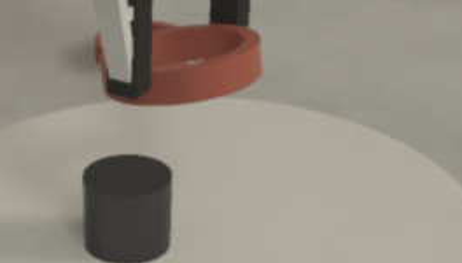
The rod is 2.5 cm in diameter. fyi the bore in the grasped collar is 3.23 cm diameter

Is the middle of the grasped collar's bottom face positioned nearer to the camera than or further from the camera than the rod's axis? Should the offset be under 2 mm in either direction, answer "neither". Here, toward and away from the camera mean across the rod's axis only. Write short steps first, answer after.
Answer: Leading end at (182, 80), rod at (127, 174)
Gap along the axis ≈ 31.2 mm
Pushed straight on, it lands at (178, 189)
Its miss has a component of 14.6 px nearer to the camera
Scale that way ≈ 1.73 px/mm
Offset = 14.6 / 1.73 = 8.4 mm
So: nearer
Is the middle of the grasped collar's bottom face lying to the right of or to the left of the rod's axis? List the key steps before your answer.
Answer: Leading end at (182, 80), rod at (127, 174)
Gap along the axis ≈ 31.2 mm
Pushed straight on, it lands at (178, 189)
Its miss has a component of 51.3 px to the right
Scale that way ≈ 3.67 px/mm
Offset = 51.3 / 3.67 = 14.0 mm
So: right
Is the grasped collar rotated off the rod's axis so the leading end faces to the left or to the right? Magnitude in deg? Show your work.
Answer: Leading end at (182, 80)
10 mm back along its center line: (178, 41)
If it were straight, that would be at (183, 42)
The difference has a component of 5.1 px to the left
At about 4.02 px/mm, that's 5.1 / 4.02 = 1.3 mm
Its upper end leans asin(1.3 / 10) = 7° that way, so its leading end points to the right
So: 7° right
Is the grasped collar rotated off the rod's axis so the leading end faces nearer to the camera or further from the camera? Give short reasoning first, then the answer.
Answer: If it were straight, the grasped collar would be seen about 67° from end-on
It's seen about 73° from end-on
Its upper end leans 73 - 67 = 6° further from the camera, so its leading end points nearer to the camera
So: nearer
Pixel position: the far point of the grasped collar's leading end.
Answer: (182, 58)
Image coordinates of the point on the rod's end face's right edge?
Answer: (172, 174)
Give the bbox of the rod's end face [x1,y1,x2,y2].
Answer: [82, 154, 172, 196]
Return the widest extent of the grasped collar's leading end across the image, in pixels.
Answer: 160
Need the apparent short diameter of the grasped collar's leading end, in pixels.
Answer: 46
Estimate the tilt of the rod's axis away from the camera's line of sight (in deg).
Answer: 63
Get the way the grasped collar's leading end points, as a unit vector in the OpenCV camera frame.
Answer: [0.15, 0.86, 0.48]
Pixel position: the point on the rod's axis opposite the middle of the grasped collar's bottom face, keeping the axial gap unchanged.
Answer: (128, 67)
